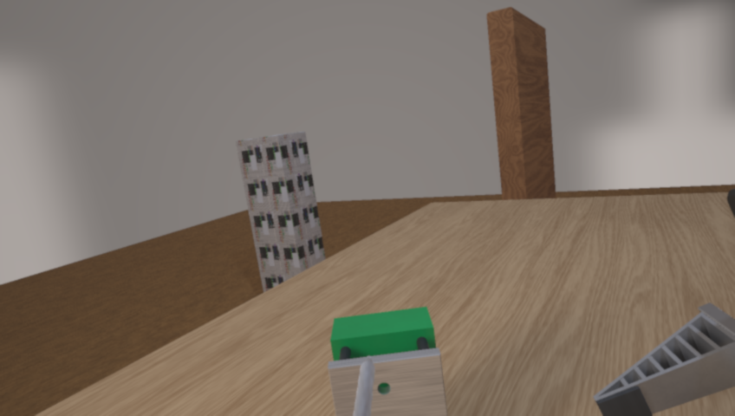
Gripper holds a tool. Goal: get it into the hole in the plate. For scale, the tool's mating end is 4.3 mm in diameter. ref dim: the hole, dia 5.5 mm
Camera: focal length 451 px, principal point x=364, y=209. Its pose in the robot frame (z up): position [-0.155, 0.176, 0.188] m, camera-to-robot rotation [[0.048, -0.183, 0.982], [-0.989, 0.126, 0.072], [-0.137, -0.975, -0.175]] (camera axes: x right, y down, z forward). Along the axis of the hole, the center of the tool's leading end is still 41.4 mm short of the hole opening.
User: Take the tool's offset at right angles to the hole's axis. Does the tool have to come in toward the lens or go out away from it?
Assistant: out
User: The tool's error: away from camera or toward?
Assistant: Toward the camera.
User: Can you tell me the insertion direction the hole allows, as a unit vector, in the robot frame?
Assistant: [1.00, 0.04, 0.00]
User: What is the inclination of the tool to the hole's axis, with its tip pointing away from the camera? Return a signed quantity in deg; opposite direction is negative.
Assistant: -1
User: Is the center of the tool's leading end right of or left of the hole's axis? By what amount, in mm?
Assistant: 5 mm left
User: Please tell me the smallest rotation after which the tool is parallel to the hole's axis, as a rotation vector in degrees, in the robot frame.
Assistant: [0, 1, 4]
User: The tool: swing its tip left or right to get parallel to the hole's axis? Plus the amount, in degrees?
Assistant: 4° left
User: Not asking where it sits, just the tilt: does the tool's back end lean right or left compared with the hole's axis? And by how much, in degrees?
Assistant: 4° left
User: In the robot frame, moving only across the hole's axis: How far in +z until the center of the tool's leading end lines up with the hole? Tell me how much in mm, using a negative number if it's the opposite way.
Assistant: -37
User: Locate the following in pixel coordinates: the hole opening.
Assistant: x=384, y=388
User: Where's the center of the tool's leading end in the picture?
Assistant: x=369, y=356
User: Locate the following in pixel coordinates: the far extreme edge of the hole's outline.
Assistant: x=384, y=394
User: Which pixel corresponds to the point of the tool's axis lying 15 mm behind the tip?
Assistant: x=365, y=385
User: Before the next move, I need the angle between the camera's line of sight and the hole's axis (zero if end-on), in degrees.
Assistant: 32
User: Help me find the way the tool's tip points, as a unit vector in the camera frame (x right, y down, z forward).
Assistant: [0.07, -0.20, 0.98]
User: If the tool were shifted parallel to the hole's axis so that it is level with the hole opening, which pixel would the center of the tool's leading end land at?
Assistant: x=368, y=304
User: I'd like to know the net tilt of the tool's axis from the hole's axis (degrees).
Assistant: 4
